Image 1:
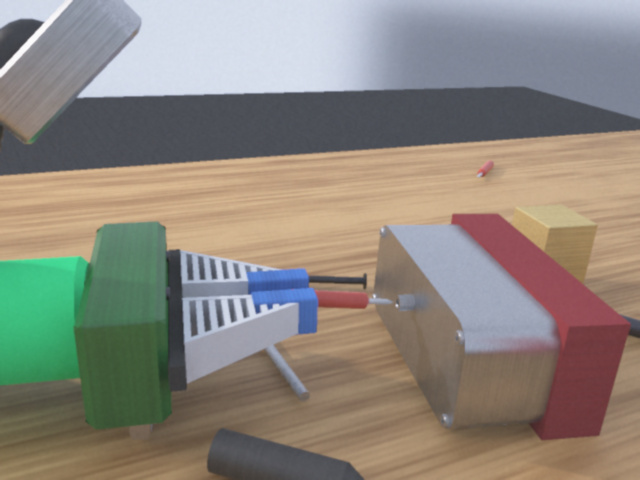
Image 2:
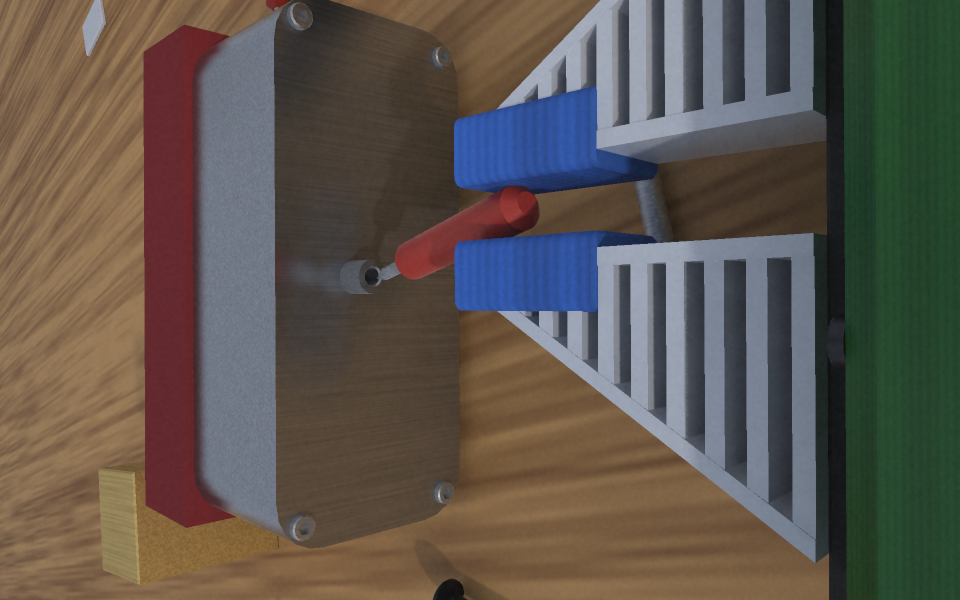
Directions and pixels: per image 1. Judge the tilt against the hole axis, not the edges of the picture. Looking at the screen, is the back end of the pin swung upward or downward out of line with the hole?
upward
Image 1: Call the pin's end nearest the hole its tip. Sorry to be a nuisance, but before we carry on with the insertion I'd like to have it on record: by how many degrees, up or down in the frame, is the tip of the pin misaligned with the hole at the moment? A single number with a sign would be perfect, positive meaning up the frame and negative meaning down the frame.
-4°
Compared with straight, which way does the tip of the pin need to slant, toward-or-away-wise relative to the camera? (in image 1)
Toward the camera
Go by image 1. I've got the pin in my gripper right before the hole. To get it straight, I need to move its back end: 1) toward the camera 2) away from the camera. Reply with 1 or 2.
2
